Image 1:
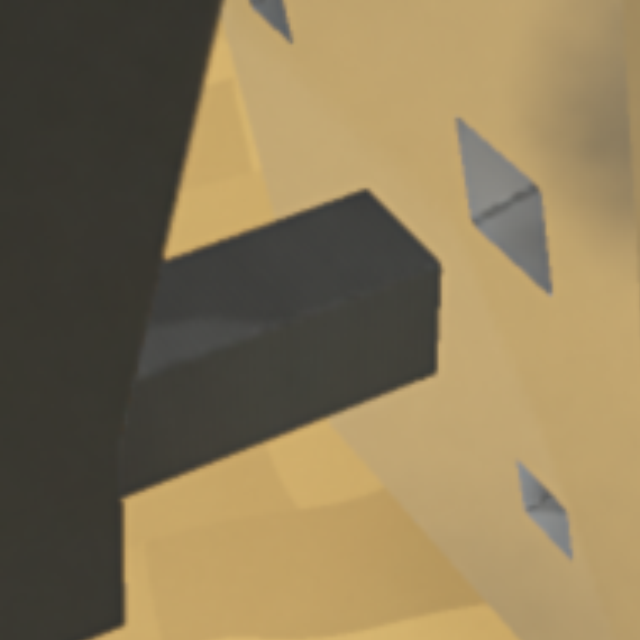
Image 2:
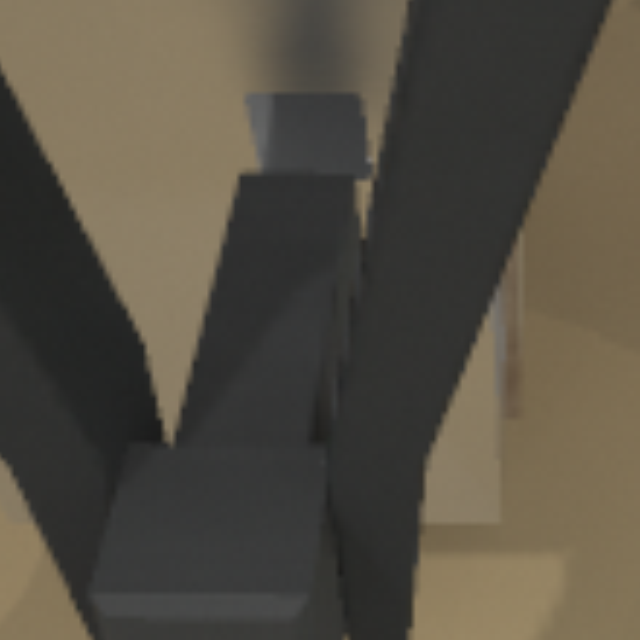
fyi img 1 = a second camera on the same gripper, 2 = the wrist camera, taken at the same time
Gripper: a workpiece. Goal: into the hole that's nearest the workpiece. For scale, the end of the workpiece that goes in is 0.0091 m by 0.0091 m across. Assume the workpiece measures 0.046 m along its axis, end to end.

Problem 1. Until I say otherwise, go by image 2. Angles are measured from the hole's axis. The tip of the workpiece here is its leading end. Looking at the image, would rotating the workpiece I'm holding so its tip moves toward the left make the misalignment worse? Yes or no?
No

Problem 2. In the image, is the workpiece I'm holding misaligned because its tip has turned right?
Yes

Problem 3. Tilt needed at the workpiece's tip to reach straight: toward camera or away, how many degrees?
Toward, 10.9°

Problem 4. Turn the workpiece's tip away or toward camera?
toward

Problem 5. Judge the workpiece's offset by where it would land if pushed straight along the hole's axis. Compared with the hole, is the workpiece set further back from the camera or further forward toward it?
Further back
